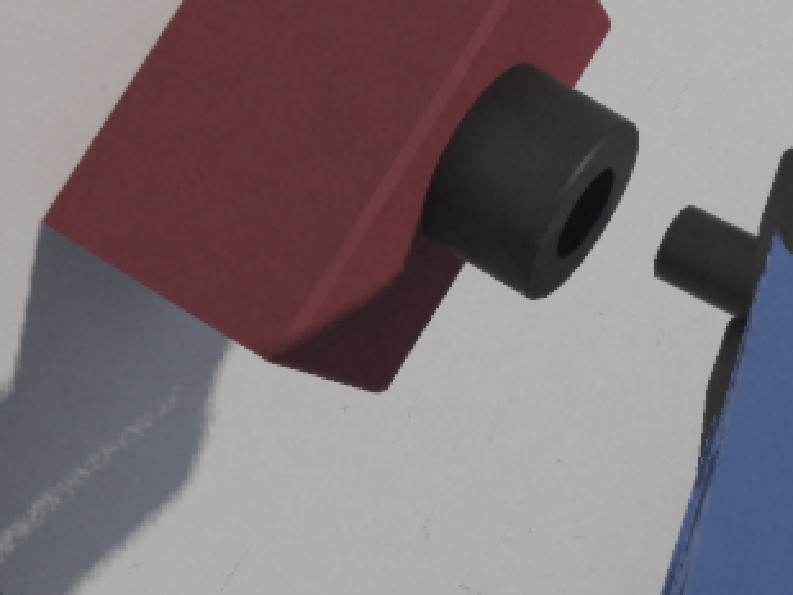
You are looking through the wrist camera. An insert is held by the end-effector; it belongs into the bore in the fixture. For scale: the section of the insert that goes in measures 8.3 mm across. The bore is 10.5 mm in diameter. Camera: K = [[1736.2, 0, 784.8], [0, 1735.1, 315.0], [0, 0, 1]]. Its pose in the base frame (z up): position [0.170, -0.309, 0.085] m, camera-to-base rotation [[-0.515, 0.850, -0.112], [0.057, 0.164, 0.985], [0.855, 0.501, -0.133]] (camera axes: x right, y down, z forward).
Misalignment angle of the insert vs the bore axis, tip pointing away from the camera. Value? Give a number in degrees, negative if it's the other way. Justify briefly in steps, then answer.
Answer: Tip at [675, 242]
10 mm back along its center line: [761, 284]
If it were straight, that would be at [760, 291]
The difference has a component of 1.9 px toward the camera
At about 1.53 px/mm, that's 1.9 / 1.53 = 1.2 mm
Its tail end leans asin(1.2 / 10) = 7° that way, so its tip points away from the camera
So: 7
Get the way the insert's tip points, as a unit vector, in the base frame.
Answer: [0.05, 0.13, -0.99]
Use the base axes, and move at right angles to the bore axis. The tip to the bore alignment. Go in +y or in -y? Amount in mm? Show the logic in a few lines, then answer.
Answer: Move down in the image ≈ 2.1 mm, along [0.99, 0.11, 0.00]
Move away from the camera ≈ -2.3 mm, along [-0.11, 0.99, 0.00]
y: 2.1 × 0.11 + -2.3 × 0.99 = -2.0 mm
So: -y, 2.0 mm
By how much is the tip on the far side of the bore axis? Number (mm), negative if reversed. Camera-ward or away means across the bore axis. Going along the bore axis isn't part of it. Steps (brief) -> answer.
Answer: Tip at [675, 242], bore at [586, 213]
Gap along the axis ≈ 8.9 mm
Pushed straight in, it lands at [601, 198]
Its miss has a component of 5.8 px away from the camera
Scale that way ≈ 2.56 px/mm
Offset = 5.8 / 2.56 = 2.3 mm
So: 2.3
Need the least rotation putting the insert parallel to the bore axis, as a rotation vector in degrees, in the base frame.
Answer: [-8, 3, 0]
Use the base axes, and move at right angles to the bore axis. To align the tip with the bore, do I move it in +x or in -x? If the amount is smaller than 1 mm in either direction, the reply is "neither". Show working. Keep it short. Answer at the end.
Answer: Move down in the image ≈ 2.1 mm, along [0.99, 0.11, 0.00]
Move away from the camera ≈ -2.3 mm, along [-0.11, 0.99, 0.00]
x: 2.1 × 0.99 + -2.3 × -0.11 = 2.3 mm
So: +x
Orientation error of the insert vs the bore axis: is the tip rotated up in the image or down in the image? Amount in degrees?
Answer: Down, 4°
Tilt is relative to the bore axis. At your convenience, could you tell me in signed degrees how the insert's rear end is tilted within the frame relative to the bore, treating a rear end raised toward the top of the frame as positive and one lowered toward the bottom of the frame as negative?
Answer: +4°
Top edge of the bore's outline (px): [612, 168]
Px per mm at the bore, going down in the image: 10.0
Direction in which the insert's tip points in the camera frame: [-0.87, -0.43, 0.25]
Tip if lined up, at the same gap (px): [661, 257]
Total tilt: 8°
